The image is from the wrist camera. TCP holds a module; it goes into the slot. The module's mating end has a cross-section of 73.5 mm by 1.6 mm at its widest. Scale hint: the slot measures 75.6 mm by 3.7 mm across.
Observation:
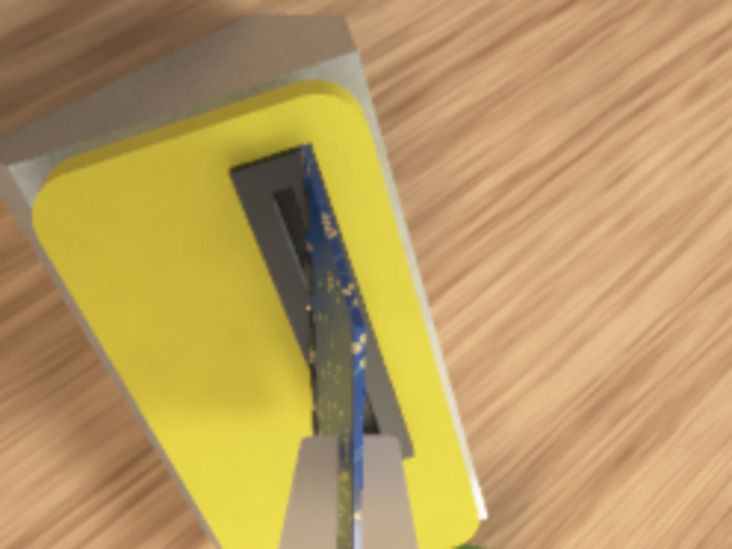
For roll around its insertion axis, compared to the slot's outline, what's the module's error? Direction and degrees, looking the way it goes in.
Clockwise 16°
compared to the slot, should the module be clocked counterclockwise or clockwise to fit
counterclockwise
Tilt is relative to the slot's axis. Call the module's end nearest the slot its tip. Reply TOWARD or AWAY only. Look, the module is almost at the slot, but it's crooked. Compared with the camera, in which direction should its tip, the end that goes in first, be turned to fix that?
AWAY
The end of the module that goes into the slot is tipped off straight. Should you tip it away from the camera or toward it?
away
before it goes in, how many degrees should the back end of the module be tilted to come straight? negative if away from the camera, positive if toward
+2°
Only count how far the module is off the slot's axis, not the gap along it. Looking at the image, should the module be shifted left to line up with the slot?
No
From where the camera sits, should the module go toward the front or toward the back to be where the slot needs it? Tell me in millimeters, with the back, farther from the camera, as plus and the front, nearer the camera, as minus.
+12.0 mm
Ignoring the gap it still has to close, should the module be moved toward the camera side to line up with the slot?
No
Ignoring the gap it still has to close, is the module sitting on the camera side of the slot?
Yes
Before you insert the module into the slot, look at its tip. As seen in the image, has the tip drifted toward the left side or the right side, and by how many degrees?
The left side, 4 degrees
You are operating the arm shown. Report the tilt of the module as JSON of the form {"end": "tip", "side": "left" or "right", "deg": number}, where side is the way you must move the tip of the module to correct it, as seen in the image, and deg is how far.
{"end": "tip", "side": "right", "deg": 4}
